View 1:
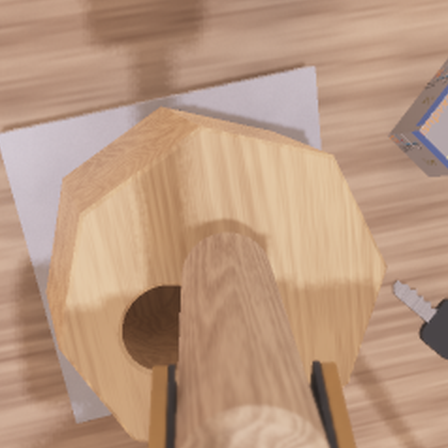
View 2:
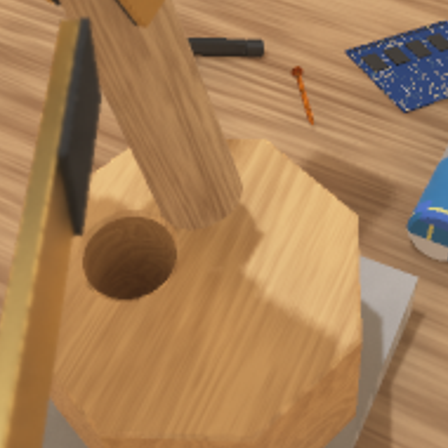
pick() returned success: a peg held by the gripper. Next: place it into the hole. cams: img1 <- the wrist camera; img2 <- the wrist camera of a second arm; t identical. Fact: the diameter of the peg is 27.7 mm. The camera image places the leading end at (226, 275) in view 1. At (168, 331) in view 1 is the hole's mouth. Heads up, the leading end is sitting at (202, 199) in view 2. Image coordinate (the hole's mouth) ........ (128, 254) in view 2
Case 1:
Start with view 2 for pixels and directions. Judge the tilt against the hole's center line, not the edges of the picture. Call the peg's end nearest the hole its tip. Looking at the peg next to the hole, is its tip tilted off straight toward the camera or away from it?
Its tip is tilted off toward the camera.
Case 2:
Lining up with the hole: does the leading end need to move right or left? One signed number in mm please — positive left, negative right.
+27.3
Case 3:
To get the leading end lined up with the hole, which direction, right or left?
Left
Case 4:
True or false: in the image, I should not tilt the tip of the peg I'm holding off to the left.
False
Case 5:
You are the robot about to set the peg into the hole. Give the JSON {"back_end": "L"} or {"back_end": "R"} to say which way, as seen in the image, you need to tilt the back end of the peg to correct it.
{"back_end": "R"}
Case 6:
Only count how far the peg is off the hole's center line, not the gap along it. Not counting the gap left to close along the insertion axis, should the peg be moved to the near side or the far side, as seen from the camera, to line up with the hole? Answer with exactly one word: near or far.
near
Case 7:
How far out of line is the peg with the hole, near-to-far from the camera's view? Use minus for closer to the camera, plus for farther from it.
+3.8 mm
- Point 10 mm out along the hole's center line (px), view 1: (175, 341)
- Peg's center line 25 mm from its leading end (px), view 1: (230, 302)
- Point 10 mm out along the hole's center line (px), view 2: (124, 238)
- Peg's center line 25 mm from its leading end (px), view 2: (179, 146)
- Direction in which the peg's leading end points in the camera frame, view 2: [0.27, 0.71, 0.64]
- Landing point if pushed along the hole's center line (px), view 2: (206, 225)
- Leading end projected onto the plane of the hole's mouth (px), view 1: (213, 261)
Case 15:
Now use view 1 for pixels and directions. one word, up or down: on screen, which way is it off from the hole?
up
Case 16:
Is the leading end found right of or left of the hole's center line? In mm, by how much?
15.0 mm right
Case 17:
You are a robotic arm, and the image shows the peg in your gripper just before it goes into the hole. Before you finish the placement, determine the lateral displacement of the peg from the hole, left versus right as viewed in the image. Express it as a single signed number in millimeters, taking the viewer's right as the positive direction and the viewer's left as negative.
+15.0 mm
